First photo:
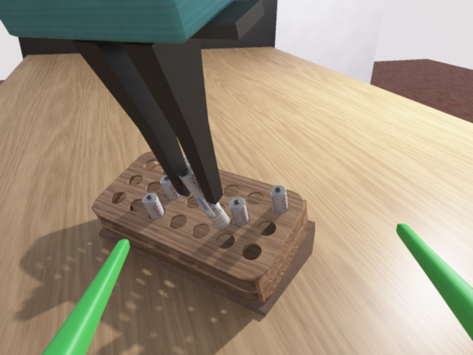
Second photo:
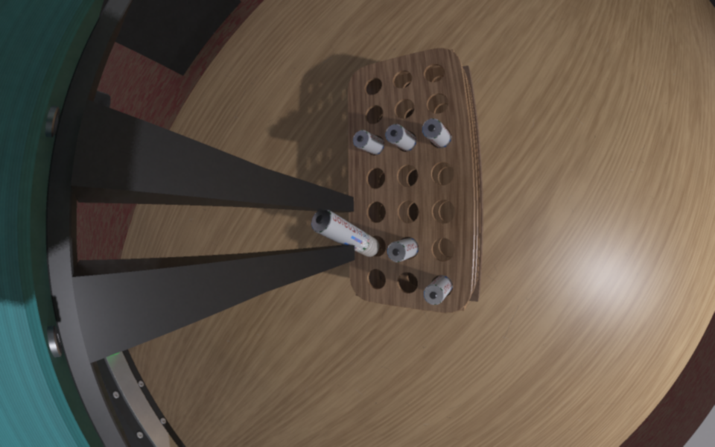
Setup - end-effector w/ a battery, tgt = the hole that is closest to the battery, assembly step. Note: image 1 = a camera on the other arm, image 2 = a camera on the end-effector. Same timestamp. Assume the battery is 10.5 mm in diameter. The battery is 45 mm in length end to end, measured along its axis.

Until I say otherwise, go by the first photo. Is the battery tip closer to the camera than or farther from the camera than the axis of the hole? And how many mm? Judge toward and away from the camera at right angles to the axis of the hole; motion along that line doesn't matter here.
Farther, 3.2 mm
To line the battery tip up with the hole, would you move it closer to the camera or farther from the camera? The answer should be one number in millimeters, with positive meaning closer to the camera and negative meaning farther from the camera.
3.2
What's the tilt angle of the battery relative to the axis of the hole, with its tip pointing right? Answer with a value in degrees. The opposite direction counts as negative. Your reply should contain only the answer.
14
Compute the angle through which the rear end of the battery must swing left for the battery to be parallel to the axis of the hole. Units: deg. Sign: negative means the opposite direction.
-14
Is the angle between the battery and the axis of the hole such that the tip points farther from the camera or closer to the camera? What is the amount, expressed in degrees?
Closer, 15°
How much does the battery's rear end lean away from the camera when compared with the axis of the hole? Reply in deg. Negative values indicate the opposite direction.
15
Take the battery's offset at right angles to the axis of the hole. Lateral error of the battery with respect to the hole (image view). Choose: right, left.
Right
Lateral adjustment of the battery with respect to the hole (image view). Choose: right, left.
Left
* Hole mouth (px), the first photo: (225, 240)
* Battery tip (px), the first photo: (222, 223)
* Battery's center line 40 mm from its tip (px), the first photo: (190, 176)
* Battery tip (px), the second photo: (370, 247)
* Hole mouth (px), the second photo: (376, 246)
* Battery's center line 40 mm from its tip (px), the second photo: (326, 223)
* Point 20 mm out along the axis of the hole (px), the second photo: (358, 250)
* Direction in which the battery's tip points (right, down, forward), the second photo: [0.50, 0.32, 0.80]
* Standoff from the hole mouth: 13.1 mm
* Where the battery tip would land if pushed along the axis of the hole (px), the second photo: (381, 244)
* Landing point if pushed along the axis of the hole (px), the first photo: (226, 236)
